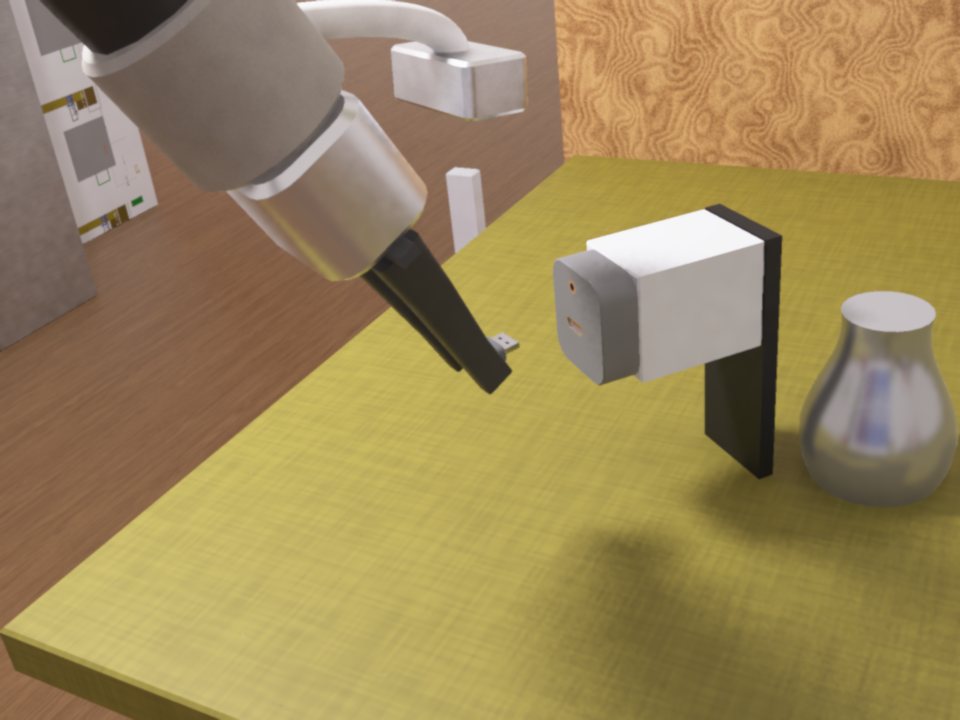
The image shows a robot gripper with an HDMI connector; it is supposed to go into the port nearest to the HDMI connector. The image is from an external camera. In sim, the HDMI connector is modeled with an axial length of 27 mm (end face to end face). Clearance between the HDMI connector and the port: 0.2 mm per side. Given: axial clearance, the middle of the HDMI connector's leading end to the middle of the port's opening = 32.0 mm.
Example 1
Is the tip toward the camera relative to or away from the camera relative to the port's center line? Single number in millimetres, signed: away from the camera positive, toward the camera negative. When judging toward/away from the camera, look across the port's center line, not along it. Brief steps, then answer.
Tip at (511, 341), port at (574, 326)
Gap along the axis ≈ 32.0 mm
Pushed straight in, it lands at (571, 323)
Its miss has a component of 2.0 px away from the camera
Scale that way ≈ 0.8 px/mm
Offset = 2.0 / 0.8 = 2.5 mm
Answer: 2.5
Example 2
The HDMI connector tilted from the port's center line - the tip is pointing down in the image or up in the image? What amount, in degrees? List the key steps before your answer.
Tip at (511, 341)
10 mm back along its center line: (494, 349)
If it were straight, that would be at (492, 346)
The difference has a component of 3.3 px down in the image
At about 2.11 px/mm, that's 3.3 / 2.11 = 1.6 mm
Its tail end leans asin(1.6 / 10) = 9° that way, so its tip points up in the image
Answer: 9° up
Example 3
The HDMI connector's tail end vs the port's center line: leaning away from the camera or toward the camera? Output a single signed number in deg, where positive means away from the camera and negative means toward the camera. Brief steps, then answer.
If it were straight, the HDMI connector would be seen about 71° from end-on
It's seen about 65° from end-on
Its tail end leans 71 - 65 = 6° toward the camera, so its tip points away from the camera
Answer: -6
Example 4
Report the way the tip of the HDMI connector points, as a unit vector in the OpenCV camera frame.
[0.83, -0.41, 0.39]
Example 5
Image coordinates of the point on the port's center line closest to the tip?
(514, 344)
